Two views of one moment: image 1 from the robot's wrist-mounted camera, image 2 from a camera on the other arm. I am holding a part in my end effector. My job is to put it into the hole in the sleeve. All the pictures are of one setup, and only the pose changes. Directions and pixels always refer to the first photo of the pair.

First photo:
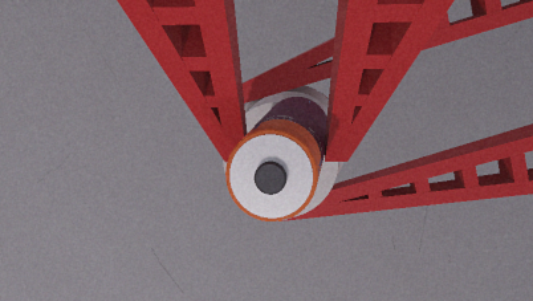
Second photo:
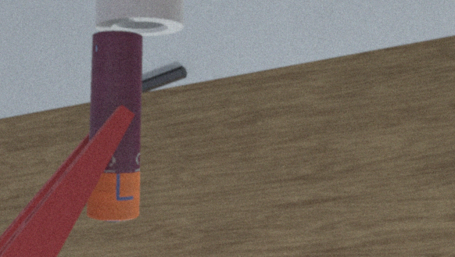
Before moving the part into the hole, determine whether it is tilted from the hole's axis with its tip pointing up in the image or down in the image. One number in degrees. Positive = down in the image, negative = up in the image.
1
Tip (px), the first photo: (296, 130)
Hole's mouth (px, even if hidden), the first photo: (280, 161)
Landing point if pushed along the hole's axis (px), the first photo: (297, 127)
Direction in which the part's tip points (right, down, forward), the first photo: [0.12, -0.38, 0.92]

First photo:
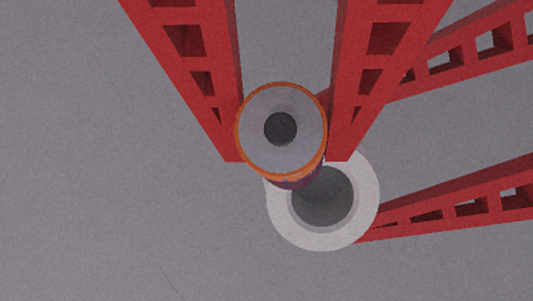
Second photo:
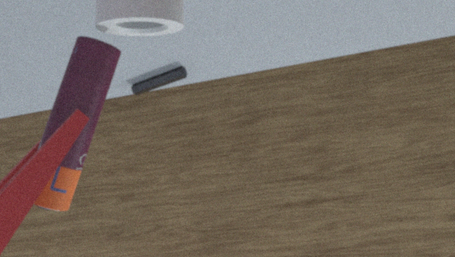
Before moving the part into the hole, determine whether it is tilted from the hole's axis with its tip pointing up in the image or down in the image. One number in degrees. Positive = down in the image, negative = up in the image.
18
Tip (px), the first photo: (290, 157)
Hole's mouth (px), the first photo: (322, 198)
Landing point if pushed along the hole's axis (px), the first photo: (290, 152)
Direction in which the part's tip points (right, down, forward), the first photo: [0.06, -0.14, 0.99]
